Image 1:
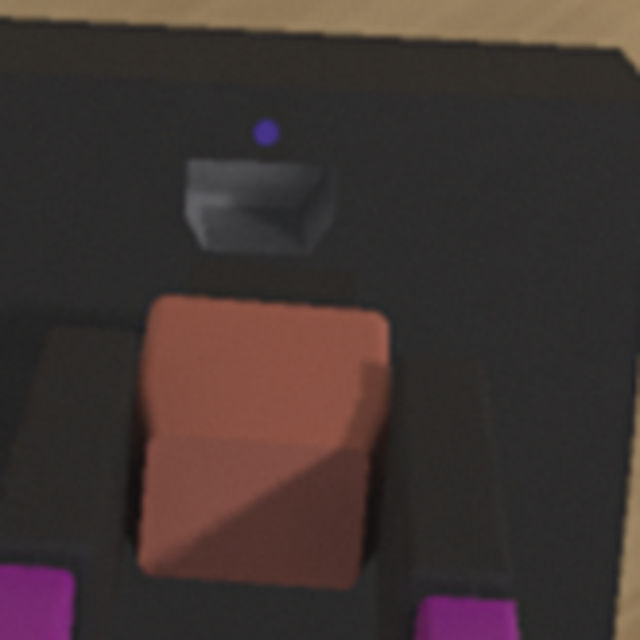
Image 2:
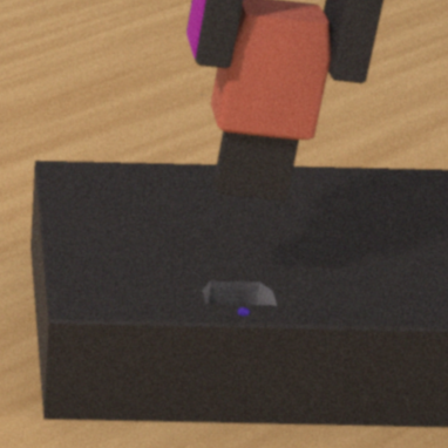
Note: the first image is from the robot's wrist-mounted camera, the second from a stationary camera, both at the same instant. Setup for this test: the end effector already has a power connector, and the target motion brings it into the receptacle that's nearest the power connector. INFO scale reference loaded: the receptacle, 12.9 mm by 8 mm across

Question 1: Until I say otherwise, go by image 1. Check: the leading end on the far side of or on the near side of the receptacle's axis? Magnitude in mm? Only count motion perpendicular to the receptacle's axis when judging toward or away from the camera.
1.8 mm to the far side
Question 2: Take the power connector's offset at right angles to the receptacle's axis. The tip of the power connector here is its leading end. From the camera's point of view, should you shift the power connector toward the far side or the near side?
The near side
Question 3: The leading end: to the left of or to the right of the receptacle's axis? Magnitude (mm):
0.8 mm left
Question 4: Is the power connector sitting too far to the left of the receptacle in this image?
Yes
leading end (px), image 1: (270, 311)
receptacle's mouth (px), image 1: (260, 207)
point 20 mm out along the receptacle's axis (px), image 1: (275, 285)
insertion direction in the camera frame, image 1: [-0.11, -0.16, 0.98]
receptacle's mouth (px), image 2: (238, 292)
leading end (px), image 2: (248, 188)
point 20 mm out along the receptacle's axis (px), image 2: (247, 196)
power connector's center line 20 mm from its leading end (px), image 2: (268, 86)
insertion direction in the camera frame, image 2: [-0.03, 0.91, 0.41]
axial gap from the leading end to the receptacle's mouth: 20.7 mm
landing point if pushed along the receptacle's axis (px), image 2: (238, 287)
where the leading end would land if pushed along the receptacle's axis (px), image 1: (255, 229)
